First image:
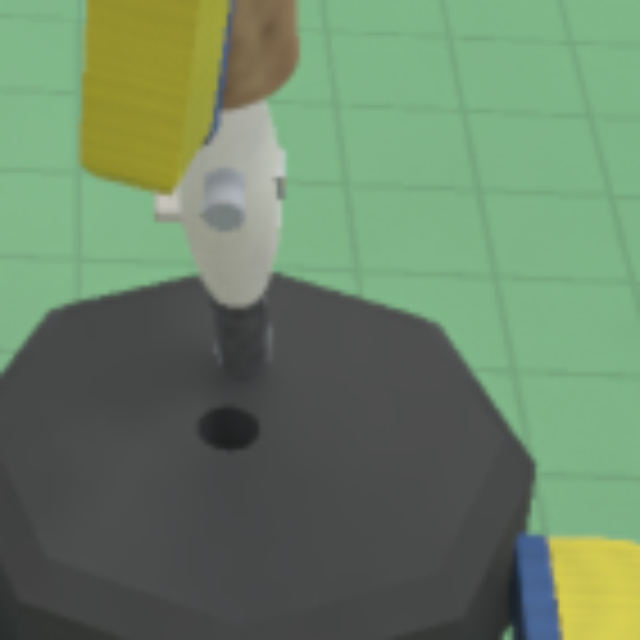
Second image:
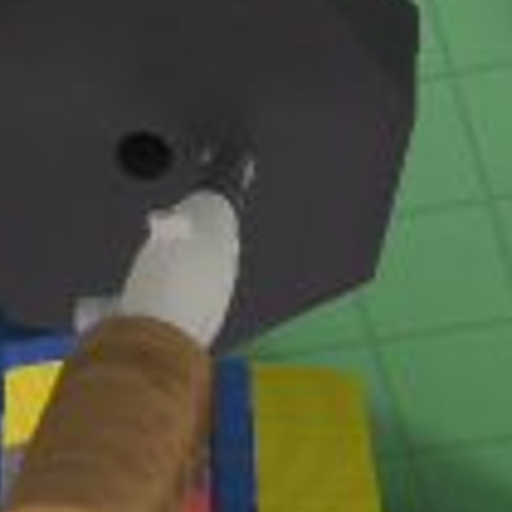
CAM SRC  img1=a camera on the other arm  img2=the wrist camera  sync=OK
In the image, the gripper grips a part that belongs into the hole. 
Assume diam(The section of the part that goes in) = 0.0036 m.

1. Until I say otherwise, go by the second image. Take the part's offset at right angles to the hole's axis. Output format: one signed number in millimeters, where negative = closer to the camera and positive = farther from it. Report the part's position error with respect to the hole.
-1.1
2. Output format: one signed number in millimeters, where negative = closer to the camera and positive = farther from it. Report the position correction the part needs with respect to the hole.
1.1
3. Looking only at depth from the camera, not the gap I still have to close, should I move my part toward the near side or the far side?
Toward the far side.
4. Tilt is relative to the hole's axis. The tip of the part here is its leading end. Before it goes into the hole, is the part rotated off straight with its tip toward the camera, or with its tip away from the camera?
It's rotated with its tip away from the camera.
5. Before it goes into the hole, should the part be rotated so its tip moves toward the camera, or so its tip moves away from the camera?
It should be rotated so its tip moves toward the camera.
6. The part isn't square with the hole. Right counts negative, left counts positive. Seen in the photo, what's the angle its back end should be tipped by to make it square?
-8°
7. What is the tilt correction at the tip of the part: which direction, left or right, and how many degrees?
Left, 8°
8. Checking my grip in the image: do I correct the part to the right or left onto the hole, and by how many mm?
Left, 6.0 mm
